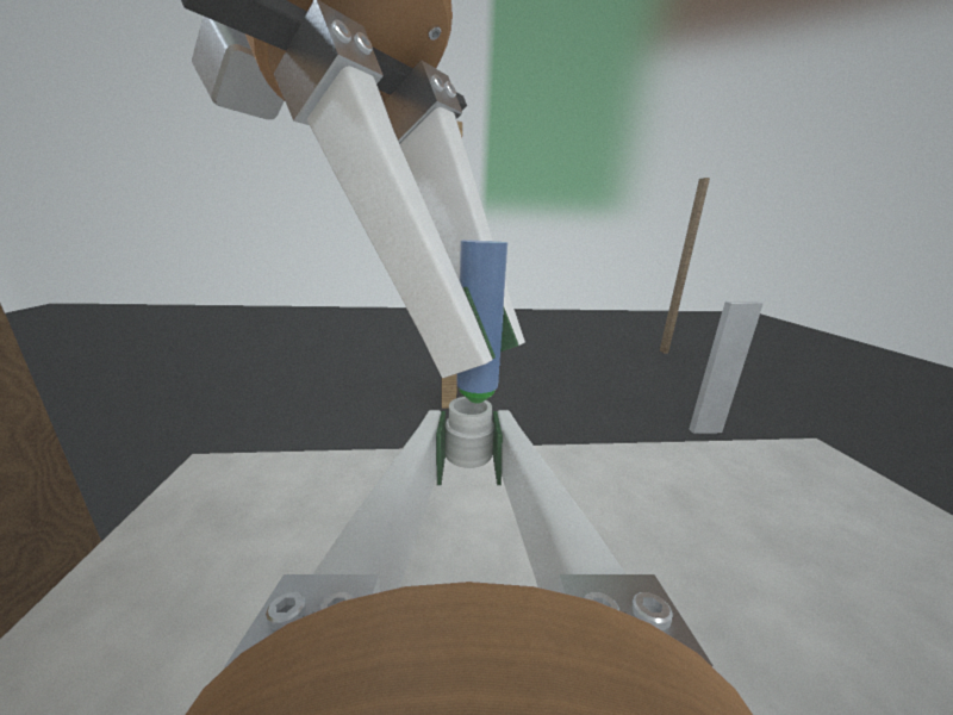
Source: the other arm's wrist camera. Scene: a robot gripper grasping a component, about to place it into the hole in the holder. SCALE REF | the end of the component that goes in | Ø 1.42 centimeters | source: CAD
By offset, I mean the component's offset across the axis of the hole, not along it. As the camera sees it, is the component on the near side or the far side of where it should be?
the near side
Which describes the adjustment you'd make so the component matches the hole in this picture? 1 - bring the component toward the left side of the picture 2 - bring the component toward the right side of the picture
1
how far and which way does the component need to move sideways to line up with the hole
2.3 mm left
